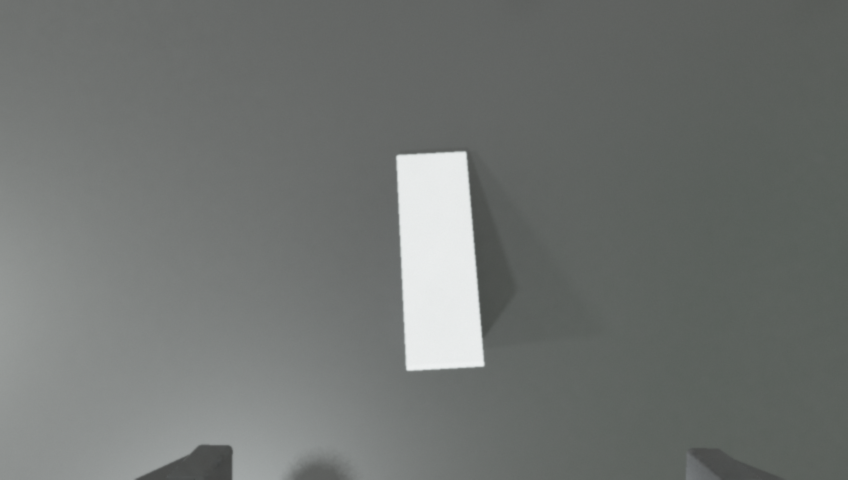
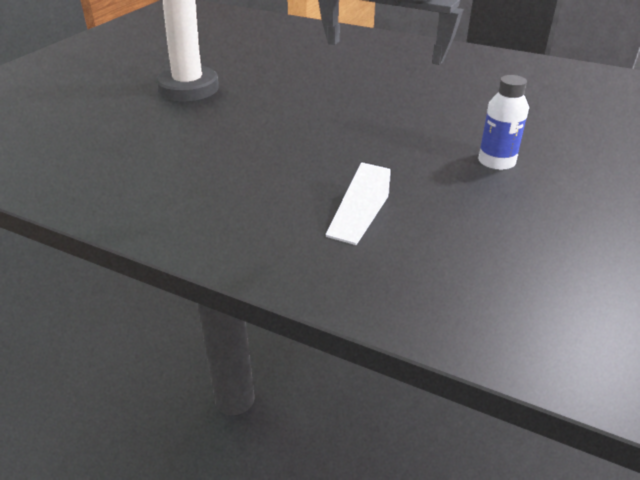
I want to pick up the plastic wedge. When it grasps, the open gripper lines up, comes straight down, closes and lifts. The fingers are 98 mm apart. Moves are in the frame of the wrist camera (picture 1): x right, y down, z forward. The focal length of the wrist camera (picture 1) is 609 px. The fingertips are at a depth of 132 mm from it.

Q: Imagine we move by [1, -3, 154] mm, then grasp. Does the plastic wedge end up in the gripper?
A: Yes

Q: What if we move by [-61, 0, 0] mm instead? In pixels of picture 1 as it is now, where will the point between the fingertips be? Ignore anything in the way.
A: [177, 473]

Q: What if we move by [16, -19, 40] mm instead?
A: [507, 352]

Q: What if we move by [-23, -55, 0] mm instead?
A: [352, 219]

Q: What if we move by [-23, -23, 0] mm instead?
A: [354, 369]

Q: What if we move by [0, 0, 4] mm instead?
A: [459, 467]
